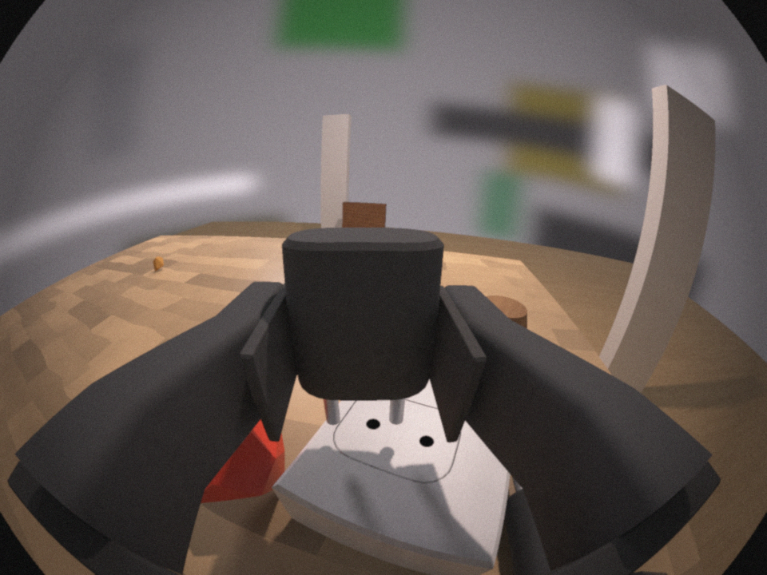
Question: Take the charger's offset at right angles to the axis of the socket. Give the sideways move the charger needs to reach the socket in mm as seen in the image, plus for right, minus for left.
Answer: +11.2 mm
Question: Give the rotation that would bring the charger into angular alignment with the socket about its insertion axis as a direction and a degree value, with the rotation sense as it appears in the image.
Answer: clockwise 26 deg
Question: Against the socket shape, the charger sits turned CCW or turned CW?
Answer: CCW
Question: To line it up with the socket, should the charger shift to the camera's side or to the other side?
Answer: the other side
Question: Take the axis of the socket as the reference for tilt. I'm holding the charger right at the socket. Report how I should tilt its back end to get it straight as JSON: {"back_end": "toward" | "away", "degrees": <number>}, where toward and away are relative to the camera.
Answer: {"back_end": "toward", "degrees": 4}
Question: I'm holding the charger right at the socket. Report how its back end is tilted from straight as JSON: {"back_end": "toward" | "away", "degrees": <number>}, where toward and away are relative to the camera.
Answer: {"back_end": "away", "degrees": 4}
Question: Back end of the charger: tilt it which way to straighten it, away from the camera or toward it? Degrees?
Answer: Toward the camera, 4°
